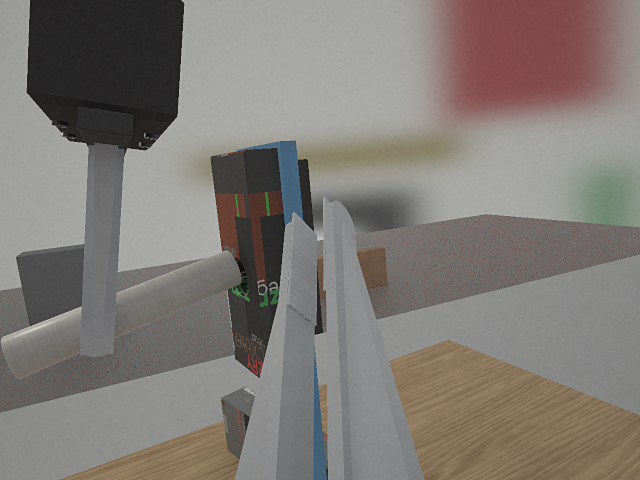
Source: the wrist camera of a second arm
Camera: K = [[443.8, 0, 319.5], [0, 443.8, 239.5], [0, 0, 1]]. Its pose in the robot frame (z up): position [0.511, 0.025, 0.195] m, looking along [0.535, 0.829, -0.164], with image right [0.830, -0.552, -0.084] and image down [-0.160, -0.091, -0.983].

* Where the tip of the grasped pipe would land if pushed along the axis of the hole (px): (237, 266)

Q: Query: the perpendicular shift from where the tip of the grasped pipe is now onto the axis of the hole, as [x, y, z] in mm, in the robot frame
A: [0.0, -0.1, -5.5]
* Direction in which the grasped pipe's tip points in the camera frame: [0.82, -0.34, 0.46]
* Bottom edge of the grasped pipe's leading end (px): (239, 284)

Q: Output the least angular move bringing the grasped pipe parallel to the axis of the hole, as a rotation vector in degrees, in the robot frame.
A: [0, 11, 2]
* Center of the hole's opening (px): (238, 278)
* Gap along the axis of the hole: 2 mm
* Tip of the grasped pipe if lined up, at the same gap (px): (234, 279)

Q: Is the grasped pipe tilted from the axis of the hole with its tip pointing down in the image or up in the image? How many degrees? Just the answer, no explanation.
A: 10° up
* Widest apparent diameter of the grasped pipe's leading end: 36 px
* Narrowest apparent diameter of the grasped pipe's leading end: 10 px

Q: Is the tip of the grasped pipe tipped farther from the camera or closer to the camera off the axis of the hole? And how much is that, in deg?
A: 5° closer

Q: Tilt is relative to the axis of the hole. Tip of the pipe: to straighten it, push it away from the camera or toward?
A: Away
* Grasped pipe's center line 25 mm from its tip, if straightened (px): (177, 278)
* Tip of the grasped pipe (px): (233, 267)
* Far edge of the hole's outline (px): (232, 279)
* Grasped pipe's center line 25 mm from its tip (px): (179, 289)
